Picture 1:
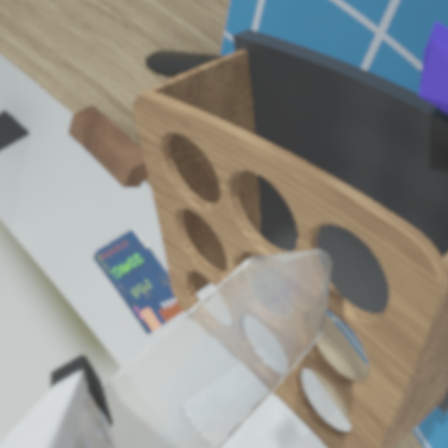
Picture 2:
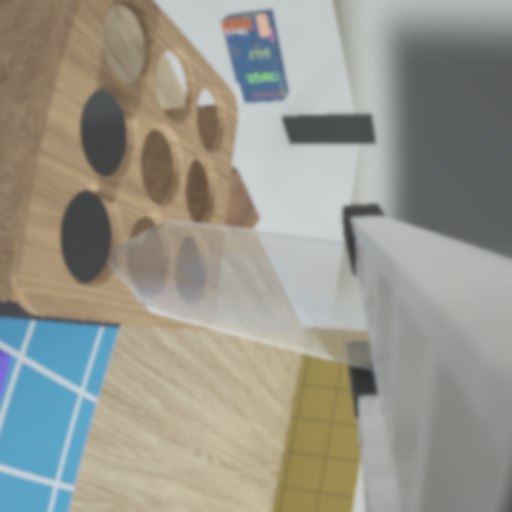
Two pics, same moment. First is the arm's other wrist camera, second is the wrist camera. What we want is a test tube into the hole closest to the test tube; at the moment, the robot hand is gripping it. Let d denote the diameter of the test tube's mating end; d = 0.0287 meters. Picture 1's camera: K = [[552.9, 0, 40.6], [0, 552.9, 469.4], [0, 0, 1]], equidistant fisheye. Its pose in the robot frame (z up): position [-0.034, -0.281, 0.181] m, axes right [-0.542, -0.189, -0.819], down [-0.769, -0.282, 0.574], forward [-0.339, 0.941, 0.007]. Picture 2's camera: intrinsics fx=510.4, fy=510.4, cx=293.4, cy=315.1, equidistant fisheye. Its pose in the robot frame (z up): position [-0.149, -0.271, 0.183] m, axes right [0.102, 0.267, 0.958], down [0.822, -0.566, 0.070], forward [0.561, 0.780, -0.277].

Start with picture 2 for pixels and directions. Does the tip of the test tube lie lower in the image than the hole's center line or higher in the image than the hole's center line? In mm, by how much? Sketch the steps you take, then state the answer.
Leading end at (116, 258), hole at (93, 236)
Gap along the axis ≈ 7.2 mm
Pushed straight in, it lands at (99, 257)
Its miss has a component of 21.4 px down in the image
Scale that way ≈ 2.94 px/mm
Offset = 21.4 / 2.94 = 7.3 mm
Final answer: Lower, 7.3 mm

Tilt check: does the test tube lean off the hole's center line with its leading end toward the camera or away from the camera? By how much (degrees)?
Away, 15 degrees

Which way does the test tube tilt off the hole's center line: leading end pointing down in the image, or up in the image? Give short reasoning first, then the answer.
Leading end at (116, 258)
50 mm back along its center line: (231, 279)
If it were straight, that would be at (254, 262)
The difference has a component of 16.5 px down in the image
At about 3.5 px/mm, that's 16.5 / 3.5 = 4.7 mm
Its tail end leans asin(4.7 / 50) = 5° that way, so its leading end points up in the image
Final answer: Up

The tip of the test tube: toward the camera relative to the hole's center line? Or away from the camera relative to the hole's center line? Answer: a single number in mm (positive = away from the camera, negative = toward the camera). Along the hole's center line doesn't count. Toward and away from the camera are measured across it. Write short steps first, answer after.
Picture 2: leading end at (116, 258), hole at (93, 236)
Picture 1: leading end at (321, 260), hole at (346, 273)
Let g be the gap along the axis, d the offset away from picture 2's camera, and s the offset downward in picture 2
s ≈ 7.3 mm
In picture 2 it looks 7.8 mm out along the axis: 0.78 g + 0.63 d - 0.02 s = 7.8
In picture 1 it looks -7.5 mm across the axis (down is positive): -0.76 d - 0.65 s = -7.5
Solving: g = 7.3 mm, d = 3.6 mm
Final answer: +3.6

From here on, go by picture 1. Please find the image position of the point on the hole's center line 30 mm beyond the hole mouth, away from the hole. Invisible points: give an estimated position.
(280, 321)

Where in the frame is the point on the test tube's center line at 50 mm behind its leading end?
(229, 353)

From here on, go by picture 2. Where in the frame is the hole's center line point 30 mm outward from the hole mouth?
(169, 236)

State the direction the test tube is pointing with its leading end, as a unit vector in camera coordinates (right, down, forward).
[-0.85, -0.19, 0.49]

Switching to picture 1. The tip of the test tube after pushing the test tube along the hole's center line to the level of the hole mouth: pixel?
(336, 250)

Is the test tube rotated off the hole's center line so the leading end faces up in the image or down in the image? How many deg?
Up, 7 degrees

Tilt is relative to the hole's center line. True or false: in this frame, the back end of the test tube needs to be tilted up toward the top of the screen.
True
